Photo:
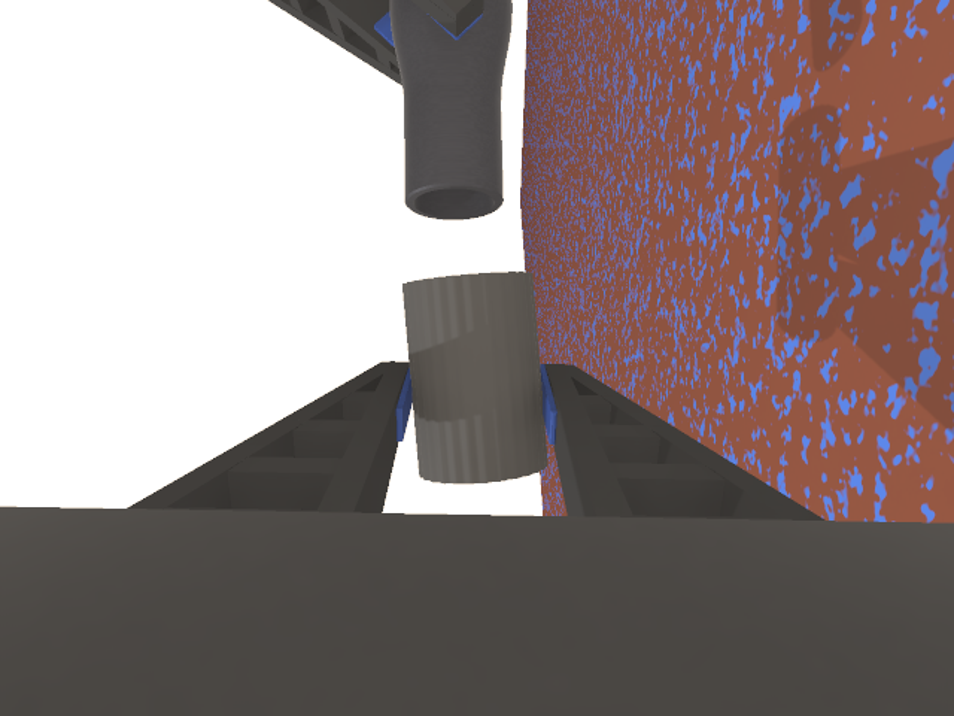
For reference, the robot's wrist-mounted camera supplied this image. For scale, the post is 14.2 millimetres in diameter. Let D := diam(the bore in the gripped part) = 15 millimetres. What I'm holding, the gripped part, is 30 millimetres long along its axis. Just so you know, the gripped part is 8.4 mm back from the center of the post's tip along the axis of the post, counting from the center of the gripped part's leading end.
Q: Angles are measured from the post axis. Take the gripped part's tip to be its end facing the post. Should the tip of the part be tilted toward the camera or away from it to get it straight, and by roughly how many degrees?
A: Away from the camera, 10°
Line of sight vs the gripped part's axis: 86 degrees
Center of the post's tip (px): [454, 204]
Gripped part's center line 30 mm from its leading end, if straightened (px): [470, 471]
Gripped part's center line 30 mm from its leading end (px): [483, 467]
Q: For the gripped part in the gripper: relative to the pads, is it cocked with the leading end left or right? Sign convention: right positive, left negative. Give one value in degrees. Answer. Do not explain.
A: -6
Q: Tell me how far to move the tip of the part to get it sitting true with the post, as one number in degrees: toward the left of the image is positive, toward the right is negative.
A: -4°
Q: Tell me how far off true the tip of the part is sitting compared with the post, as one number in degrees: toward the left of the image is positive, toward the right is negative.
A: 4°
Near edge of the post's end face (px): [453, 184]
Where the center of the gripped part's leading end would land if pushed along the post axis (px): [466, 227]
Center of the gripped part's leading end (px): [467, 279]
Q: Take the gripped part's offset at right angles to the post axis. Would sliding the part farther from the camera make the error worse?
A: Yes
